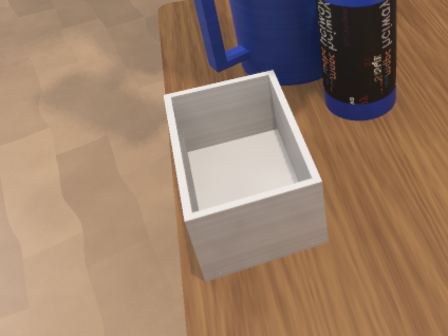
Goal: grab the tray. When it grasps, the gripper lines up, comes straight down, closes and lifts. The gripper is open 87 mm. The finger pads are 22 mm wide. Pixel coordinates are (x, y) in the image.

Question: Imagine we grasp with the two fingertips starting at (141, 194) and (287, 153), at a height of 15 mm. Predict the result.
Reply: A finger hits the tray on the way in.
